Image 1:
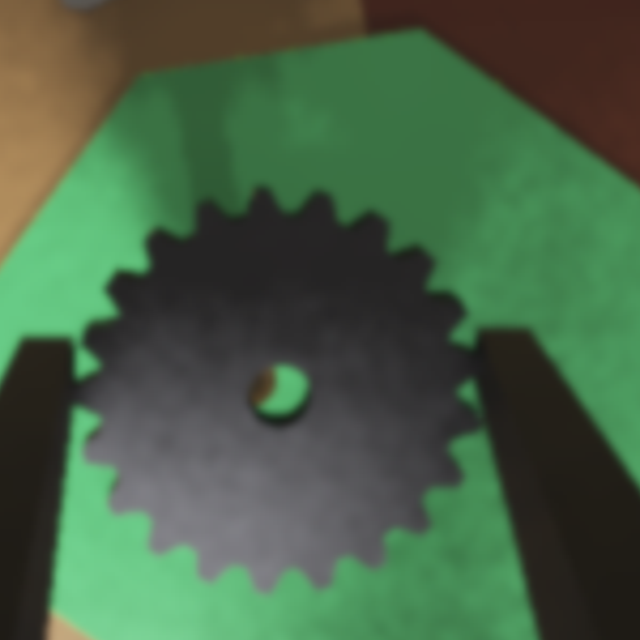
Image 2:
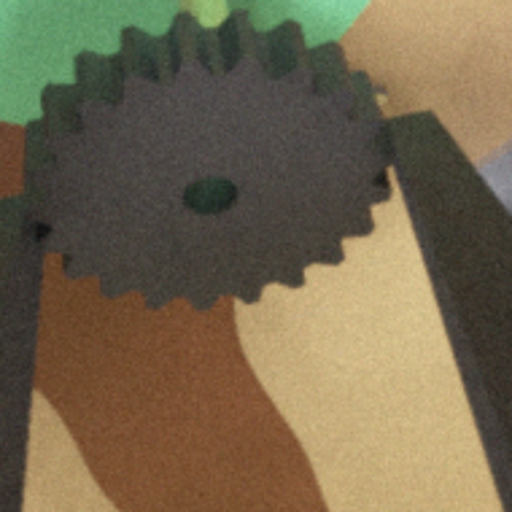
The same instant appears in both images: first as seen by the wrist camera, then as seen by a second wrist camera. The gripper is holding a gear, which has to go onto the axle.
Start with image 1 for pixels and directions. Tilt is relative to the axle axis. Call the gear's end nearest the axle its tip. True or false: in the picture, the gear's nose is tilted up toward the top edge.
True
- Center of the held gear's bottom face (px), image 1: [276, 383]
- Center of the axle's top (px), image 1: [250, 381]
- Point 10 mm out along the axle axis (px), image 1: [252, 386]
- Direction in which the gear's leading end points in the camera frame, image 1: [0.01, -0.08, 1.00]
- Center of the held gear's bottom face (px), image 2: [203, 146]
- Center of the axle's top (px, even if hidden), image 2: [221, 114]
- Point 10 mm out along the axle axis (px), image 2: [230, 169]
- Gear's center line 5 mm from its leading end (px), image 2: [206, 171]
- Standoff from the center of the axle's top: 4.9 mm
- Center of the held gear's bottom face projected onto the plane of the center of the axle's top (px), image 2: [198, 119]
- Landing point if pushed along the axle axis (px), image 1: [275, 380]
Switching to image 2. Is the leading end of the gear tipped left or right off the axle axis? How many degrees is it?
0°
